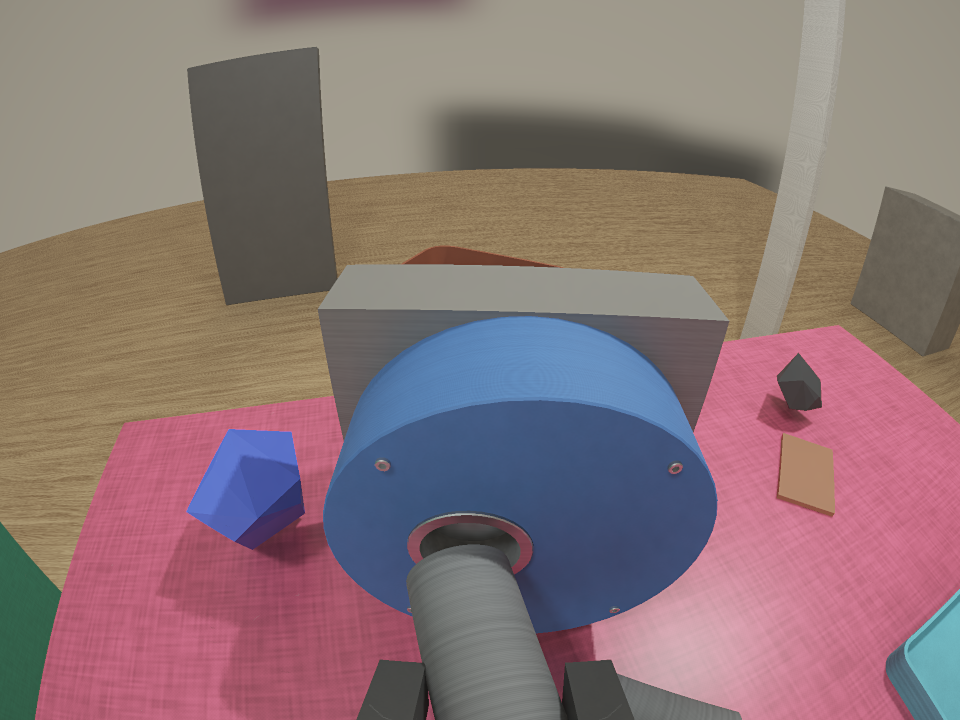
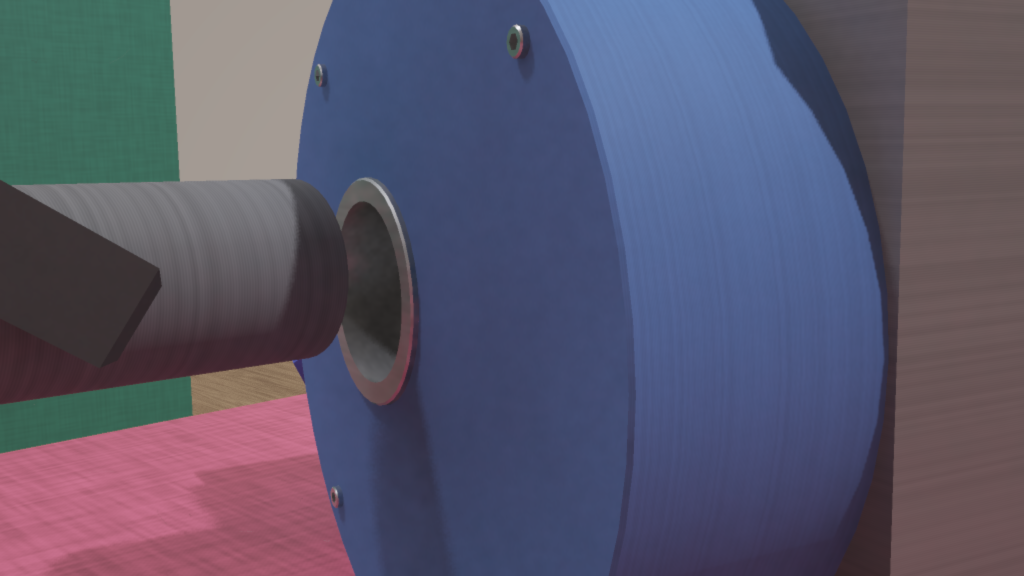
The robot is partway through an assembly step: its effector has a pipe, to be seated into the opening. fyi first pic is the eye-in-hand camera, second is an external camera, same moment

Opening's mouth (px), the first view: (470, 552)
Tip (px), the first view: (458, 575)
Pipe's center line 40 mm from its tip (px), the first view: (491, 690)
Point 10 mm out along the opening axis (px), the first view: (468, 577)
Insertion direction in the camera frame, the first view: [0.01, -0.56, 0.83]
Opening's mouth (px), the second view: (367, 292)
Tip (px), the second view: (296, 269)
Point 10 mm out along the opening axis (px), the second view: (315, 296)
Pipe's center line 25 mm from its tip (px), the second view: (170, 280)
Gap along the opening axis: 12.5 mm
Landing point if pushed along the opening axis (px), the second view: (360, 264)
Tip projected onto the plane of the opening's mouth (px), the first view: (460, 544)
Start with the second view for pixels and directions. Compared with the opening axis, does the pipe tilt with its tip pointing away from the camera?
Yes
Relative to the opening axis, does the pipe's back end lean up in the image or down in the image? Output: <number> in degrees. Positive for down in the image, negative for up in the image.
1
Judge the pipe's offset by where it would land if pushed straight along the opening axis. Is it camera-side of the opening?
No.
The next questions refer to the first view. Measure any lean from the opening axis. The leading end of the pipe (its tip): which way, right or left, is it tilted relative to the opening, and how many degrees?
Left, 15°
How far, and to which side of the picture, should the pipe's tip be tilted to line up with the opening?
15° to the right
